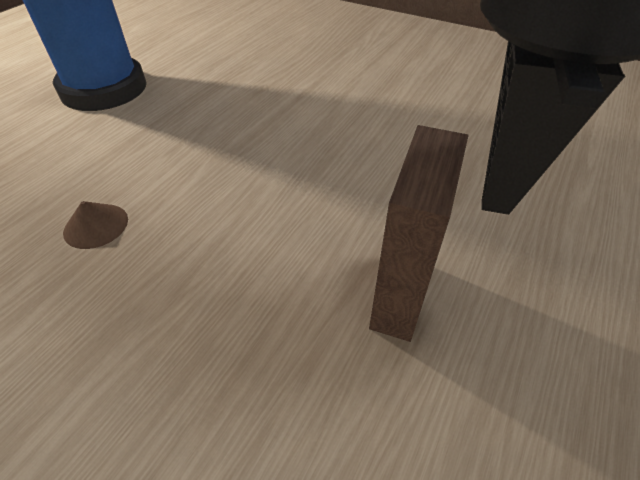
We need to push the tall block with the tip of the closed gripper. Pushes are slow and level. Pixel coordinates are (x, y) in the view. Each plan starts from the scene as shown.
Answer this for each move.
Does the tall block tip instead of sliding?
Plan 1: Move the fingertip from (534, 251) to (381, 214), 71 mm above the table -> Yes
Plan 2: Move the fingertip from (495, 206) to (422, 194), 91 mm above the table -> Yes
